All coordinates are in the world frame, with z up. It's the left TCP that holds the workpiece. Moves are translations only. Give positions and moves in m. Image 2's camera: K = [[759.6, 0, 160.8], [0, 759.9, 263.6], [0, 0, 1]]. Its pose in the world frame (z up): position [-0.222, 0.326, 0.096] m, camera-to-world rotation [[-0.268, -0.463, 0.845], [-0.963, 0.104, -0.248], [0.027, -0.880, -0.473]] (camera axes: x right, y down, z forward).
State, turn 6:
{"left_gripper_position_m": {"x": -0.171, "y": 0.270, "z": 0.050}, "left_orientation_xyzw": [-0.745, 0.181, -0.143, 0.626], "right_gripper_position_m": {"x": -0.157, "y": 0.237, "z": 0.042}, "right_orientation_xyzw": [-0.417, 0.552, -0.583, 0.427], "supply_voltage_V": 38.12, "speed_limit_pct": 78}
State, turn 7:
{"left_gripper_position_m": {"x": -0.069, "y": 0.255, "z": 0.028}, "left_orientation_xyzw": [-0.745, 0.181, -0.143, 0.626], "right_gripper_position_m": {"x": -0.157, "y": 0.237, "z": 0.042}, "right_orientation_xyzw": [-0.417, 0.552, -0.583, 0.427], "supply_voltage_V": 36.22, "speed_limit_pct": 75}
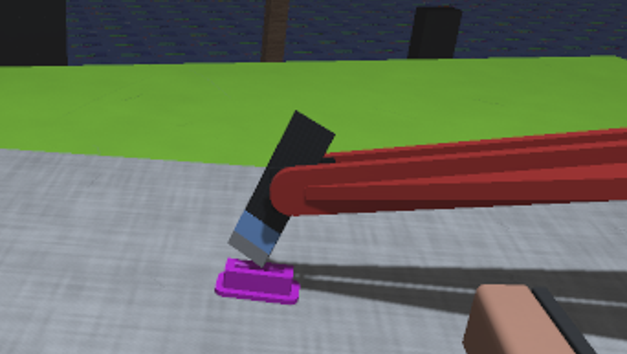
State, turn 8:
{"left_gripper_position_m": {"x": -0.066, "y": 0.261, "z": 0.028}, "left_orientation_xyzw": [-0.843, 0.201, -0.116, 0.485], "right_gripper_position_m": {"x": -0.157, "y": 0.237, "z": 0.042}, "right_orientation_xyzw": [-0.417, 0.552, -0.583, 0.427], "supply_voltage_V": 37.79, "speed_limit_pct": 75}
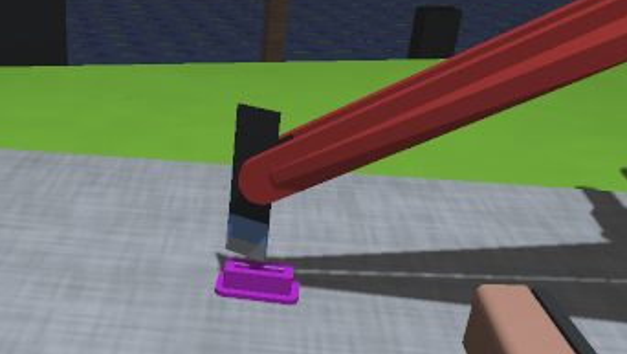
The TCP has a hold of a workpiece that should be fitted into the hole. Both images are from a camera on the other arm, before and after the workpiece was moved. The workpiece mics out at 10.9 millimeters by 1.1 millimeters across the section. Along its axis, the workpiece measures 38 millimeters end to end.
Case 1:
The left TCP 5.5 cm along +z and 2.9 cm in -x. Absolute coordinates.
{"x": -0.095, "y": 0.261, "z": 0.083}
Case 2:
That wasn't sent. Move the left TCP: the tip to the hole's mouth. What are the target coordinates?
{"x": -0.069, "y": 0.258, "z": 0.026}
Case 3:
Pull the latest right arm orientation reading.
[-0.417, 0.552, -0.583, 0.427]
